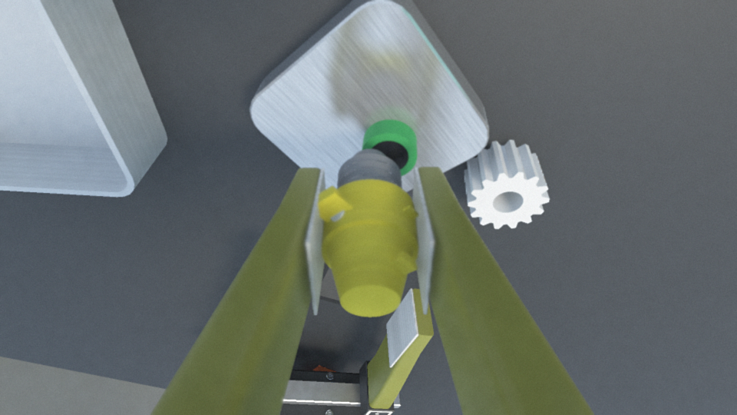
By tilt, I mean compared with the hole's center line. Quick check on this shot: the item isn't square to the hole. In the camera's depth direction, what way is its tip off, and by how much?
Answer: Toward the camera, 2°
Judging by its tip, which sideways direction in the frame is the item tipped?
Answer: Left
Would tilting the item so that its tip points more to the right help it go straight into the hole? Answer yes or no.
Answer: yes
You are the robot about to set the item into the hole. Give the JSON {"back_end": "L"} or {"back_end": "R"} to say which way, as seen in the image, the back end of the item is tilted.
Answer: {"back_end": "R"}
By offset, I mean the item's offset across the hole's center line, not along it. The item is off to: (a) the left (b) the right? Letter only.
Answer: a
